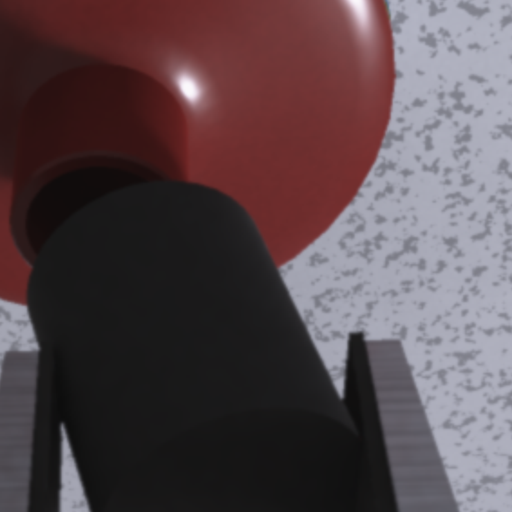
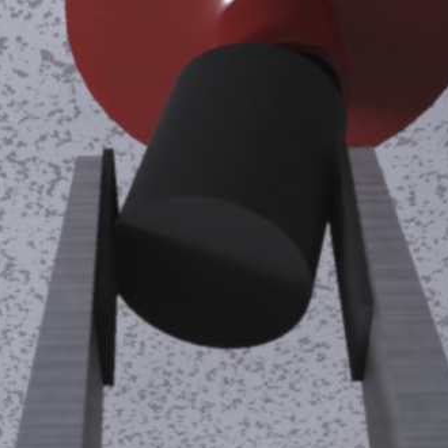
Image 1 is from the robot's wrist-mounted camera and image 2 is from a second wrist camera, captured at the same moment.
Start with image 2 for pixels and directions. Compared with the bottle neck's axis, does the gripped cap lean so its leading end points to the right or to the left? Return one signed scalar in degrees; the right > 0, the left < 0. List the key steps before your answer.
Leading end at (256, 118)
20 mm back along its center line: (221, 230)
If it were straight, that would be at (270, 232)
The difference has a component of 48.5 px to the left
At about 9.61 px/mm, that's 48.5 / 9.61 = 5.0 mm
Its rear end leans asin(5.0 / 20) = 14° that way, so its leading end points to the right
So: +14

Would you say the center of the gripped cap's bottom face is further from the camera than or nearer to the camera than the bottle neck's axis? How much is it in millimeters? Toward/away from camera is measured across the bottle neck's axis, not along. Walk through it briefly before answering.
Image 2: leading end at (256, 118), bottle neck at (286, 96)
Image 1: leading end at (144, 279), bottle neck at (99, 227)
Let g be the gap along the axis, d the offset away from image 2's camera, and s the offset to the right in image 2
s ≈ -3.8 mm
In image 2 it looks 1.9 mm out along the axis: 0.59 g + 0.81 d + 0.02 s = 1.9
In image 1 it looks 4.3 mm out along the axis: 0.63 g - 0.76 d + 0.16 s = 4.3
Solving: g = 5.7 mm, d = -1.7 mm
So: Nearer, 1.7 mm

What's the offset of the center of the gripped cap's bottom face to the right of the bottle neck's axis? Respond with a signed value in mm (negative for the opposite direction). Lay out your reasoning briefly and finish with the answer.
Leading end at (256, 118), bottle neck at (286, 96)
Gap along the axis ≈ 5.8 mm
Pushed straight on, it lands at (253, 89)
Its miss has a component of 31.7 px to the left
Scale that way ≈ 8.36 px/mm
Offset = 31.7 / 8.36 = 3.8 mm
So: -3.8
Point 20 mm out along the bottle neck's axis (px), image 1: (94, 387)
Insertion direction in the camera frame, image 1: [0.04, -0.75, 0.66]
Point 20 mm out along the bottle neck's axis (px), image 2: (303, 203)
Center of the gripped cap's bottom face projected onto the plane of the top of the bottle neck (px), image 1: (144, 236)
